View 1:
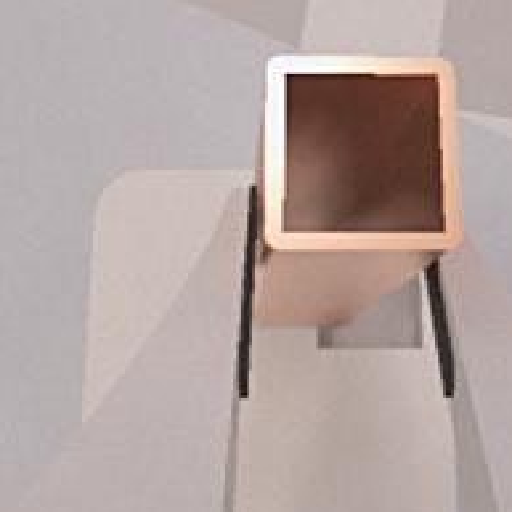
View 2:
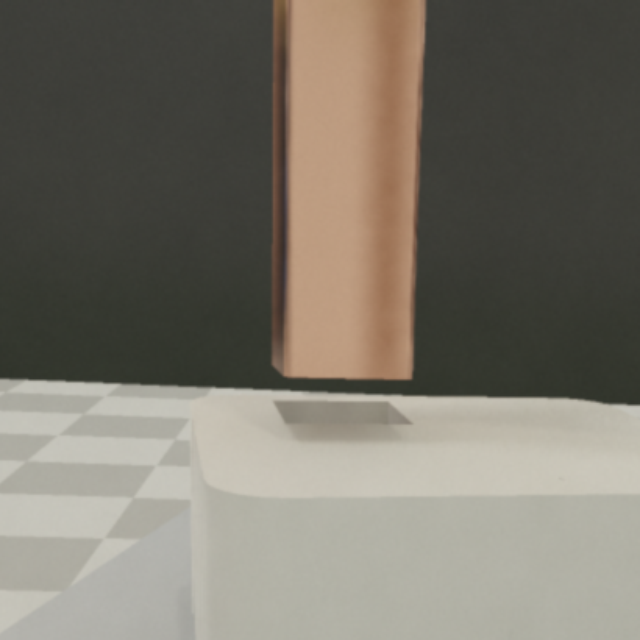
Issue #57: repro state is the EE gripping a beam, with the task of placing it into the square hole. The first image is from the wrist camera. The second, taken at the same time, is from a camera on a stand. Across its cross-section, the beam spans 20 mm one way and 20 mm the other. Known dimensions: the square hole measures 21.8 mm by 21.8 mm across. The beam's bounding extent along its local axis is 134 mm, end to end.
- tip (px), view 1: (295, 275)
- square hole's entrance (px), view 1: (369, 293)
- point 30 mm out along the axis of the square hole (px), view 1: (378, 279)
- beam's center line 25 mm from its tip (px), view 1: (302, 262)
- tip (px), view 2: (340, 371)
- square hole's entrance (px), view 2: (340, 411)
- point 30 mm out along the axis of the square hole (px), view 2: (344, 236)
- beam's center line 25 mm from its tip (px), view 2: (343, 210)
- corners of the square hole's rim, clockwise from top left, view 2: (271, 400), (388, 401), (413, 424), (285, 423)
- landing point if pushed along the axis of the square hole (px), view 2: (338, 429)
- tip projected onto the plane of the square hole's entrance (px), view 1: (295, 280)

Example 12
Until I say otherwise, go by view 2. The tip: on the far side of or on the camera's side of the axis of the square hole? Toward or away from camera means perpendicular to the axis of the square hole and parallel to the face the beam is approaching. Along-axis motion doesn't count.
camera's side

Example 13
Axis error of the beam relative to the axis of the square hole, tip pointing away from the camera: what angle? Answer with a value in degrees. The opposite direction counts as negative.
-3

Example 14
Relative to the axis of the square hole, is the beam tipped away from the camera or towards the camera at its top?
away

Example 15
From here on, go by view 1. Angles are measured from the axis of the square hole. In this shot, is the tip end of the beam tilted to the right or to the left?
It's tilted to the left.
